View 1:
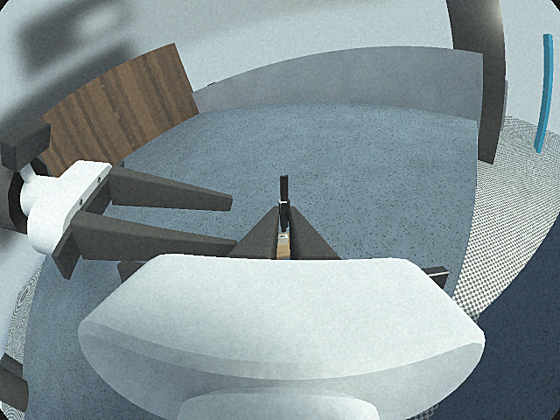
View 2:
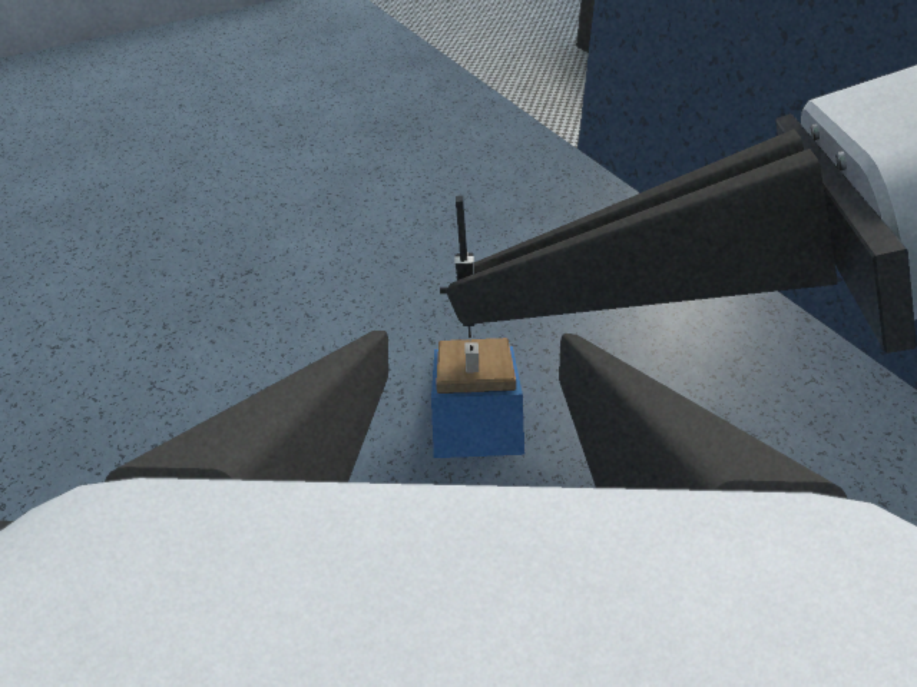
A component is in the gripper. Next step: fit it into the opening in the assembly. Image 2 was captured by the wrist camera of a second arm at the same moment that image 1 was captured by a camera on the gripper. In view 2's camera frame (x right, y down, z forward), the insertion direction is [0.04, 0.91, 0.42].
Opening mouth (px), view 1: [282, 236]
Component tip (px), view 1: [284, 232]
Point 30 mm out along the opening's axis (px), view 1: [286, 209]
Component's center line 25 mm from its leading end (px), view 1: [284, 210]
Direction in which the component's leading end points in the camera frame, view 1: [0.01, 0.84, 0.55]
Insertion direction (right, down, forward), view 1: [-0.11, 0.83, 0.55]
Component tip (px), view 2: [470, 338]
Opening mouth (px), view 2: [471, 347]
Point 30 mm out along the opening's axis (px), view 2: [469, 277]
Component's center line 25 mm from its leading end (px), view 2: [465, 282]
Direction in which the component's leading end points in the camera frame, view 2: [0.07, 0.85, 0.52]
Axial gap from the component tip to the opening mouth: 4 mm
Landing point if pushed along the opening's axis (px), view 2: [470, 346]
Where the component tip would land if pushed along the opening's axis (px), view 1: [283, 235]

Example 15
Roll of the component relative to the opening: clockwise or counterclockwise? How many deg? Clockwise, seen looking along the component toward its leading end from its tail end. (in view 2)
Can't tell exactly from this view: somewhere between 40° clockwise and 7° counterclockwise. I'd look again from closer, or from another side.

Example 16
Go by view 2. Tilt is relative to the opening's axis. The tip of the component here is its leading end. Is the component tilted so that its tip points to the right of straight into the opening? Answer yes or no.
yes

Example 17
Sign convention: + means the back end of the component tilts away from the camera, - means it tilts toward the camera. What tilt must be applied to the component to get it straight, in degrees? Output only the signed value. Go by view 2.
+7

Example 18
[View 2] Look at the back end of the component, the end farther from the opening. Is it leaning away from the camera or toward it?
Toward it

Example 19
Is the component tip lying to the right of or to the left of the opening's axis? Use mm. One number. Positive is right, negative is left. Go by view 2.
0
